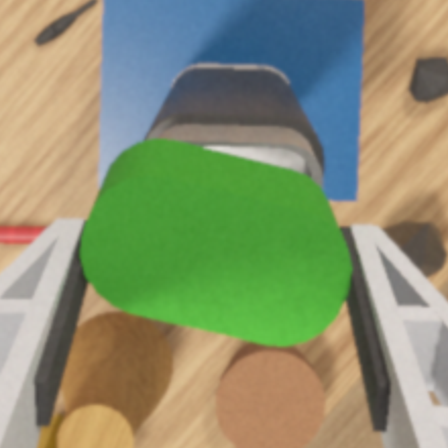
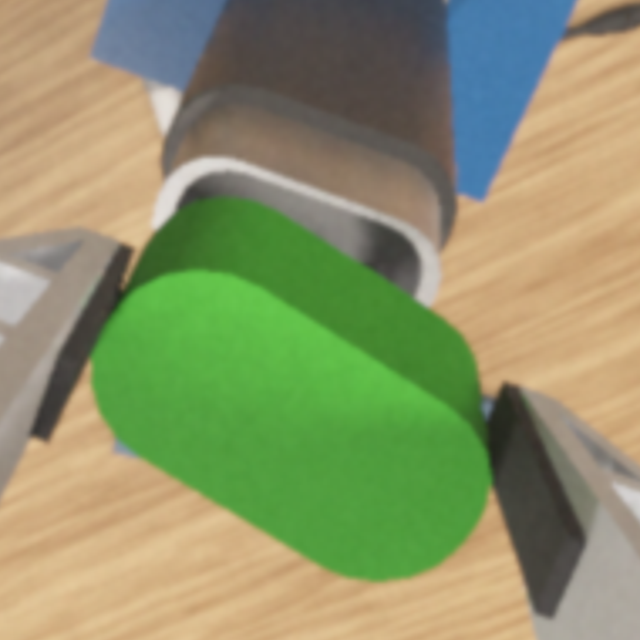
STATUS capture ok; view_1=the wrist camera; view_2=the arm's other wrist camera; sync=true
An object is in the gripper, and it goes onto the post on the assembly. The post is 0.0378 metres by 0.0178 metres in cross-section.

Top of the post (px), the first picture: (232, 184)
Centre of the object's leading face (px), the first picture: (216, 213)
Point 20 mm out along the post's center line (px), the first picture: (232, 211)
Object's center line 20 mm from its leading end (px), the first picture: (217, 257)
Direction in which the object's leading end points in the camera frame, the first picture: [-0.03, -0.13, 0.99]
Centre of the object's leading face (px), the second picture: (306, 339)
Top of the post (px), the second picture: (296, 250)
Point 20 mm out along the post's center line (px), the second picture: (282, 327)
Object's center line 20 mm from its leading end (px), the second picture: (292, 424)
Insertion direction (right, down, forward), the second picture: [0.08, -0.42, 0.91]
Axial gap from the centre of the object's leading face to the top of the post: 20.9 mm
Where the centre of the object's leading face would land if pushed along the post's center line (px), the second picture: (318, 257)
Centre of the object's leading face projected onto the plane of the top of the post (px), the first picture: (218, 184)
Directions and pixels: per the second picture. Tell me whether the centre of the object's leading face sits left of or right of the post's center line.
Right
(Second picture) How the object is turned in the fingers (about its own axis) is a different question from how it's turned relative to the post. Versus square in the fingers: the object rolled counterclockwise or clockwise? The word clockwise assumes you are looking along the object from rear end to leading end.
Clockwise
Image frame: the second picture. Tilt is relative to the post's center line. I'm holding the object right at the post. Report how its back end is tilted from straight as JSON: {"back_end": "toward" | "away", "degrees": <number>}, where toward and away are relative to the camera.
{"back_end": "toward", "degrees": 5}
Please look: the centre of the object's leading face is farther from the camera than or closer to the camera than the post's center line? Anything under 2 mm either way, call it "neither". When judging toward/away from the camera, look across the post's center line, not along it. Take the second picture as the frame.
neither
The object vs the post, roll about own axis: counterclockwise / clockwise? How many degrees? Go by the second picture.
Clockwise, 13°
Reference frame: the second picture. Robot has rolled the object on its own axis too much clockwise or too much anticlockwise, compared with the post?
clockwise
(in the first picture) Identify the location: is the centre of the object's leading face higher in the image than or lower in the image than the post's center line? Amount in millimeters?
0.0 mm
